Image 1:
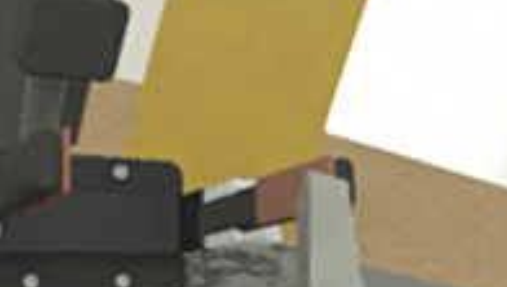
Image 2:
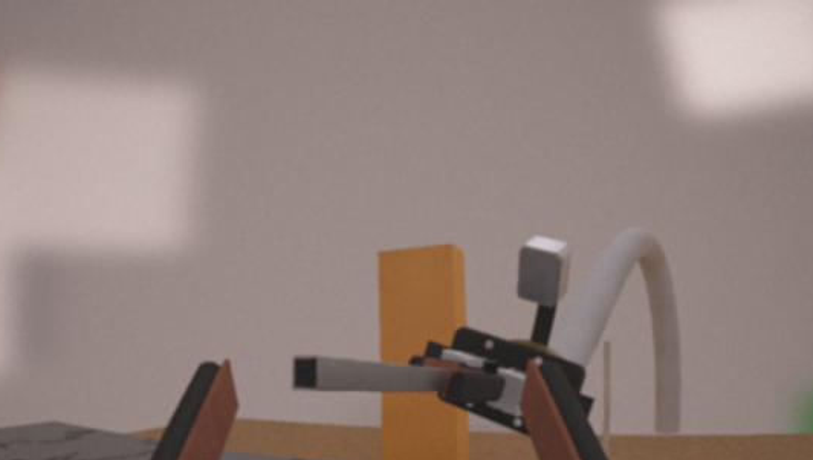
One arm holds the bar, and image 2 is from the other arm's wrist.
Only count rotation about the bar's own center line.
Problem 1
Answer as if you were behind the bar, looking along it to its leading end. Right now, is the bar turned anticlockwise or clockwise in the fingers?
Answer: Clockwise
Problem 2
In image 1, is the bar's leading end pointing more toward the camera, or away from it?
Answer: Away
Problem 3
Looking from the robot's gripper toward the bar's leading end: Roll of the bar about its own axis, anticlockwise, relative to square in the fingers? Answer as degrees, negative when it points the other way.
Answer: -19
